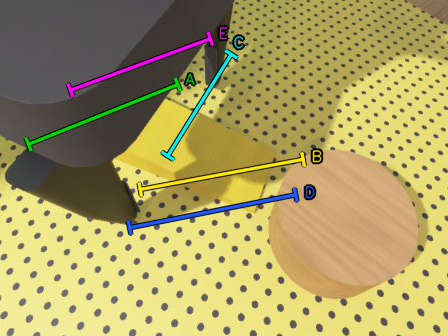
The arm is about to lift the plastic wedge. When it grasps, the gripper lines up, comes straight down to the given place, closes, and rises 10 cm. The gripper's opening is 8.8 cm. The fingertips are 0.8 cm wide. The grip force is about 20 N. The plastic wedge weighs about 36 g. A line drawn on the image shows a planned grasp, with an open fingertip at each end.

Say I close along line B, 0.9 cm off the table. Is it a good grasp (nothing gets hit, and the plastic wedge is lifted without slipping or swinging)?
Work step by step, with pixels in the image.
Open fingertips: (140, 189) and (303, 159)
Way in: clear.
The fingers overlap it by 0.3 cm from their tips.
They only catch its edge, so the first finger pushes it aside.
Answer: No
